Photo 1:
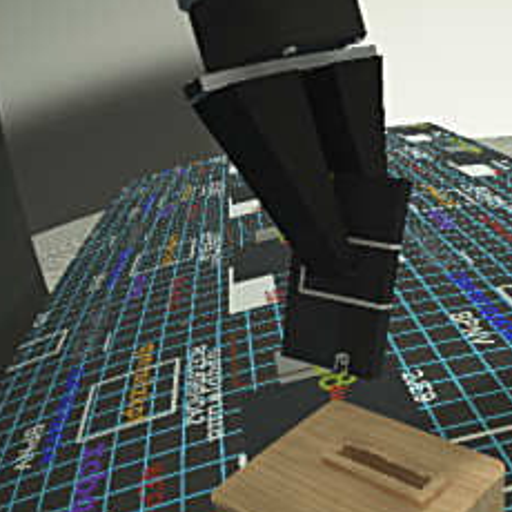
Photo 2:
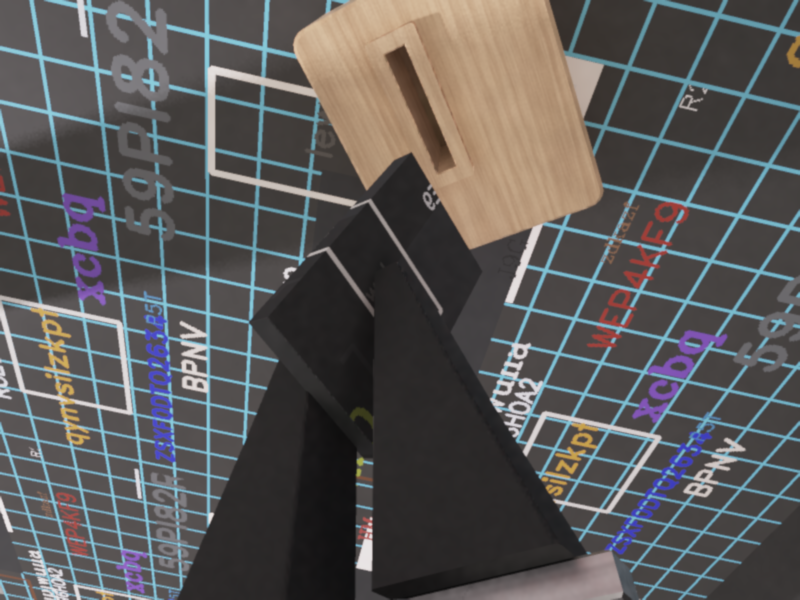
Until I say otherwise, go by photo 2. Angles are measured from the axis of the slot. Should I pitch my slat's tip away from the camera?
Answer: Yes.
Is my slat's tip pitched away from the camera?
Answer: No.
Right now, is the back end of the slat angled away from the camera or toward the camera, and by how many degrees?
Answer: Away from the camera, 10.9 degrees
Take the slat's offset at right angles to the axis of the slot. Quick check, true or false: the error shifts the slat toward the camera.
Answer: False
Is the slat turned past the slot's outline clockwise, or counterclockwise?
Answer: counterclockwise
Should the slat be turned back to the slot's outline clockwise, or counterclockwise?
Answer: clockwise
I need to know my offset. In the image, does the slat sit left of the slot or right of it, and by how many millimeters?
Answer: Right of it, 10.3 mm
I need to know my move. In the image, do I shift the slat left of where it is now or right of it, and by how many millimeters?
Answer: Left of it, 10.3 mm
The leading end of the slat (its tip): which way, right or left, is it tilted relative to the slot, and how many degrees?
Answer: Right, 17.7°
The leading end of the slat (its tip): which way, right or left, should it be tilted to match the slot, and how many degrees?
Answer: Left, 17.7°
